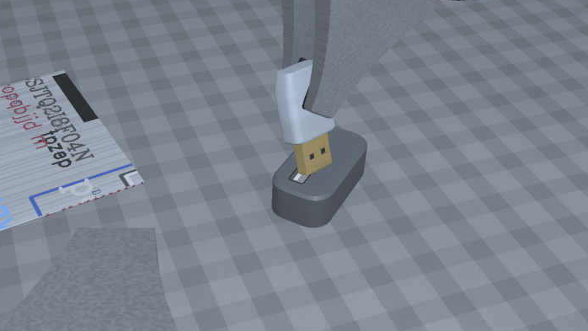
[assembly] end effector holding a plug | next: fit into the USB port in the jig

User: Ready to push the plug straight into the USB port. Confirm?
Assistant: Not yet. Swing the plug's upper end 13.7° to the right and 17.2° nearer to the camera, pivoting on its bottom. Roll it 18.2° anticlockwise, as seen from its upper end. Shift the plug 3.8 mm to the left and 3.1 mm further from the camera. Then push it straight in.
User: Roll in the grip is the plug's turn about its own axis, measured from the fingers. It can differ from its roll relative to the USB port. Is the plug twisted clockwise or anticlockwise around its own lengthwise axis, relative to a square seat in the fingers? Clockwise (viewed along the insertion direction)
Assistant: anticlockwise
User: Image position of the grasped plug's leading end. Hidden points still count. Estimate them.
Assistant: (315, 168)
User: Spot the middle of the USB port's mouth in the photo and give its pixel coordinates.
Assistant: (303, 171)
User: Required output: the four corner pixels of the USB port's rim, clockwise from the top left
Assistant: (305, 159), (318, 163), (302, 183), (289, 178)
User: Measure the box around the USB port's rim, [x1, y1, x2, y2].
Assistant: [289, 159, 318, 183]
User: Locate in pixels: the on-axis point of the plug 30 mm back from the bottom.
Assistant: (300, 82)
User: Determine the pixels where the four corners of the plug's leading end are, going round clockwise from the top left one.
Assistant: (298, 174), (323, 161), (332, 163), (307, 176)
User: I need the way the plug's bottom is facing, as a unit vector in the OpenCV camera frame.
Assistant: [0.19, 0.91, 0.37]
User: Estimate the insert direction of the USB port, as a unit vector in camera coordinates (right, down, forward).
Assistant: [-0.01, 0.76, 0.65]
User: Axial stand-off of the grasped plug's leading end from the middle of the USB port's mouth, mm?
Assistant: 4.0 mm
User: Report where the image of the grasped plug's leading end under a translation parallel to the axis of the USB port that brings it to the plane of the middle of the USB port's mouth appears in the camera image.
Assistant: (314, 177)
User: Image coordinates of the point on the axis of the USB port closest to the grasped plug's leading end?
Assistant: (304, 161)
